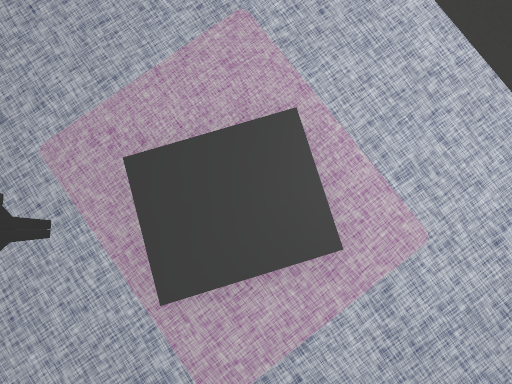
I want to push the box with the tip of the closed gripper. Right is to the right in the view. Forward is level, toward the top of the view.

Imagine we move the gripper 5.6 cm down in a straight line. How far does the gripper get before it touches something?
All the way
